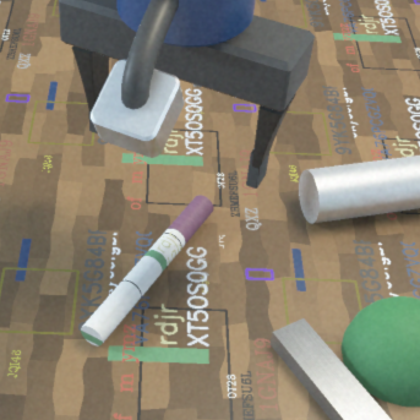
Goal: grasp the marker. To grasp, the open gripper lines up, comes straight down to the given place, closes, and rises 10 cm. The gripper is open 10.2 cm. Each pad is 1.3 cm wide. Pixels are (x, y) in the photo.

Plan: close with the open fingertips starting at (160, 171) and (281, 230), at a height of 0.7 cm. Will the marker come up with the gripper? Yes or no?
No
